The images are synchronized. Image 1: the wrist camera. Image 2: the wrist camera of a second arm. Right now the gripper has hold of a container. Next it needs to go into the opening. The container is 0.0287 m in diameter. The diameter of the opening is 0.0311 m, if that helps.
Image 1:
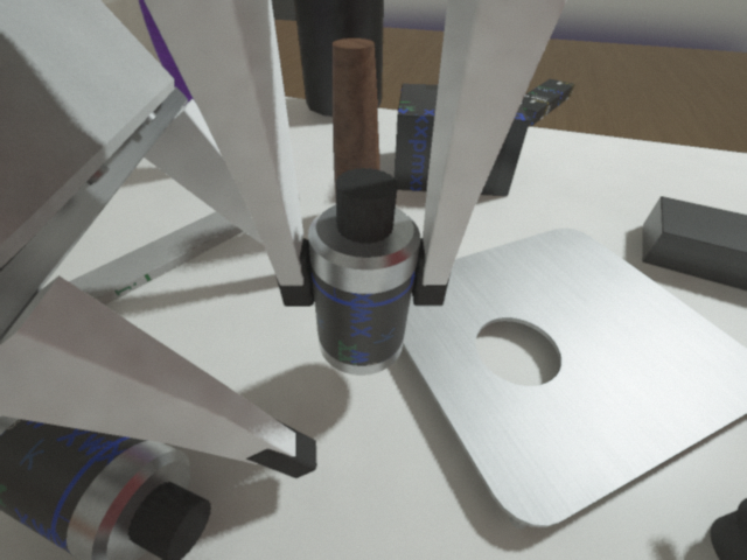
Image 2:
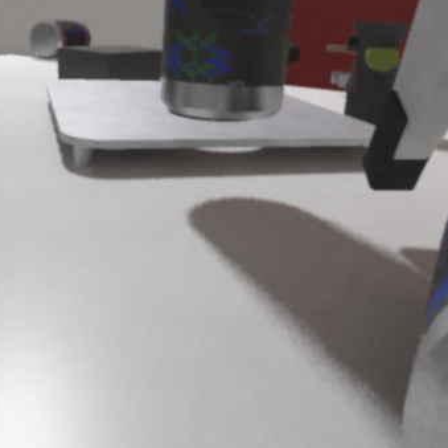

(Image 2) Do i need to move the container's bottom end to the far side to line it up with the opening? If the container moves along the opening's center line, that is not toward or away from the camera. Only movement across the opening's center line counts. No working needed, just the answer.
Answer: Yes

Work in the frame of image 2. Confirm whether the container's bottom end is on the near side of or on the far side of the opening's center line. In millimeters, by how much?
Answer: Near side, 58.8 mm

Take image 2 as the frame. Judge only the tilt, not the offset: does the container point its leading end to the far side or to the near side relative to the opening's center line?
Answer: Near side

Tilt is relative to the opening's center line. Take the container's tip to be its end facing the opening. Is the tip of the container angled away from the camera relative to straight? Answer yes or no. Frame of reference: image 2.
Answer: no

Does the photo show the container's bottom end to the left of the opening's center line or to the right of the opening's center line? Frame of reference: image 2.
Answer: Right

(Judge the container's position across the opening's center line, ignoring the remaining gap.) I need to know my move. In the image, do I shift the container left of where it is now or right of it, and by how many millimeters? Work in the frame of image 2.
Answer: Left of it, 2.0 mm

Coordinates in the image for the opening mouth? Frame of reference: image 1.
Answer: (518,349)

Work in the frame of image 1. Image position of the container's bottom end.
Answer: (360,342)

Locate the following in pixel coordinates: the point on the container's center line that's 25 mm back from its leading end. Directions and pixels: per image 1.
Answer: (362,291)

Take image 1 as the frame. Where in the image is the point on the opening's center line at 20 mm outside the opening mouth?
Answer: (534,314)

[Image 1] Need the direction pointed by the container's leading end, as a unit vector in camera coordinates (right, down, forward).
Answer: [-0.04, 0.71, 0.70]

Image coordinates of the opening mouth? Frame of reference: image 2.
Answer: (212,112)

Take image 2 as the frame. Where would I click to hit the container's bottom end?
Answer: (219,111)

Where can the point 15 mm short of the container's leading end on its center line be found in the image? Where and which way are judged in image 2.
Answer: (224,46)

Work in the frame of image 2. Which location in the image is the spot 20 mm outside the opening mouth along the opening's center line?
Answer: (217,53)

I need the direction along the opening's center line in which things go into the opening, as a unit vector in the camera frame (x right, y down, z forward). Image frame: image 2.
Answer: [-0.05, 0.96, 0.26]

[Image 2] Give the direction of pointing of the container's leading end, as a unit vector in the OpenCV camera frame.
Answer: [-0.06, 0.97, 0.22]

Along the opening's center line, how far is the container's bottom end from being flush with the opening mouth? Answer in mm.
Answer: 11.0 mm

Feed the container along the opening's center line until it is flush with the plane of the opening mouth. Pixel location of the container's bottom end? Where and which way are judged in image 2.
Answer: (216,156)

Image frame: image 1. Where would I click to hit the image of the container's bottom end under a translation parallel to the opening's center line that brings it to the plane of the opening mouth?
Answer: (361,360)

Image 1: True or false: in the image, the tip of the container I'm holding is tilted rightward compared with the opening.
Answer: False

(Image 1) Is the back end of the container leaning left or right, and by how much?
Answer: Right, 2°
